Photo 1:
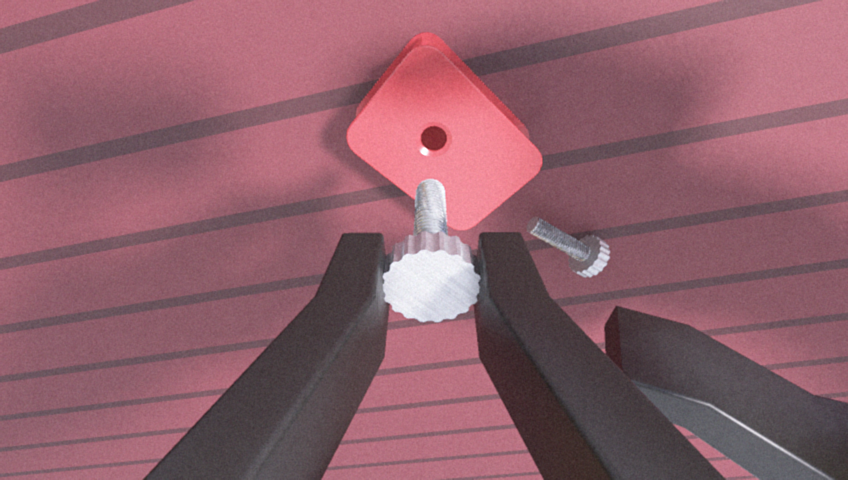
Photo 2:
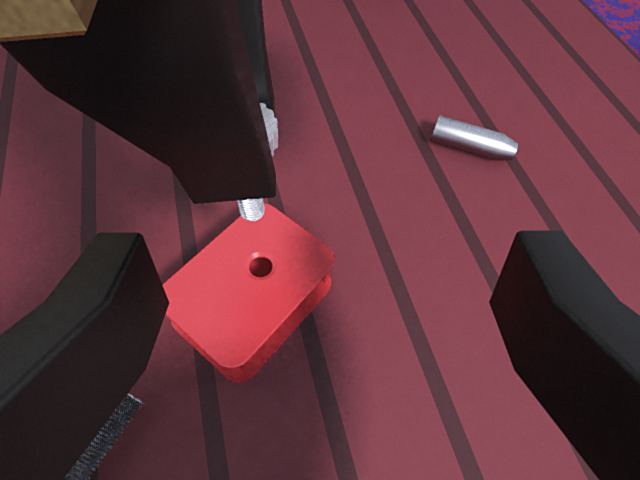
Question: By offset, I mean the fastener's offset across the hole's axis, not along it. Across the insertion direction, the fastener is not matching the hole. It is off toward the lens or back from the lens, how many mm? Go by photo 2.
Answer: Back from the lens, 1.3 mm.
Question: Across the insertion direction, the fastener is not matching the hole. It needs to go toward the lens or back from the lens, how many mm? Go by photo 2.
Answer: Toward the lens, 1.3 mm.
